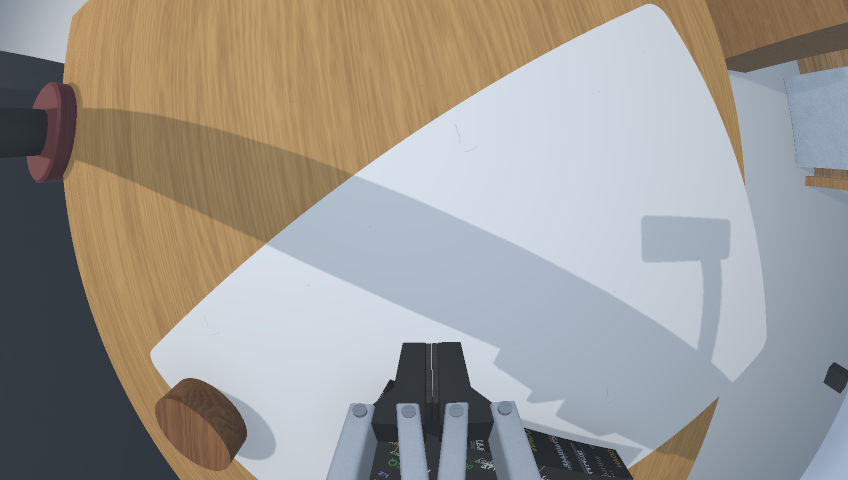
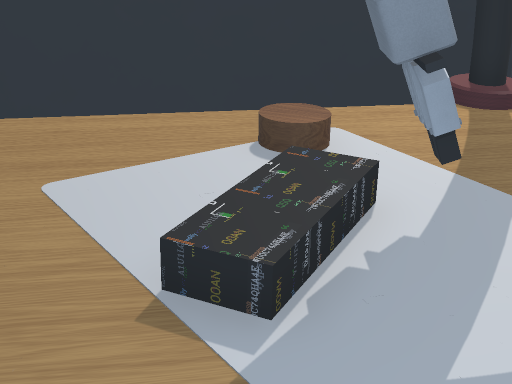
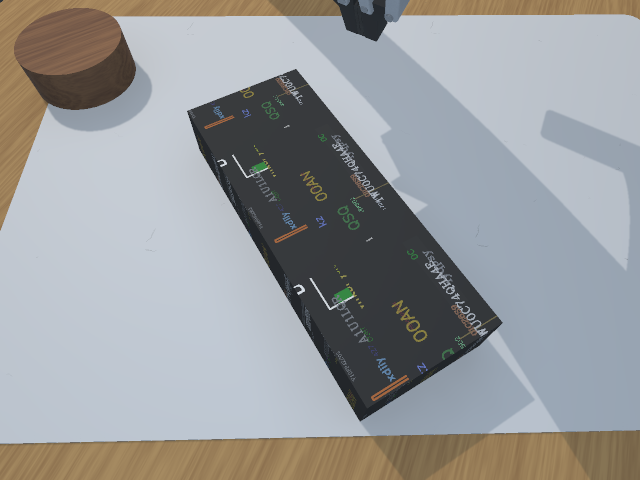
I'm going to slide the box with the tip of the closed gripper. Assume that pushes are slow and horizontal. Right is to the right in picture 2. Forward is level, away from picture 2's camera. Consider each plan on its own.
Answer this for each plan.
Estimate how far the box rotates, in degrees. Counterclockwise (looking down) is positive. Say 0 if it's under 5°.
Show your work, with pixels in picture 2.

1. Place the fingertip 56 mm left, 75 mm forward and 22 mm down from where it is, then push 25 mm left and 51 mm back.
Center of mass: [283, 217]
Path: [353, 150] to [328, 171]
Looking along the push, its line passes 1 mm left of the center of mass.
That leaves almost no lever to turn it.
Answer: 0

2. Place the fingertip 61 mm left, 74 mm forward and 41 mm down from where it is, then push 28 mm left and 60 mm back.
Center of mass: [283, 217]
Path: [346, 171] to [317, 199]
Looking along the push, its line passes 1 mm left of the center of mass.
That leaves almost no lever to turn it.
Answer: 0
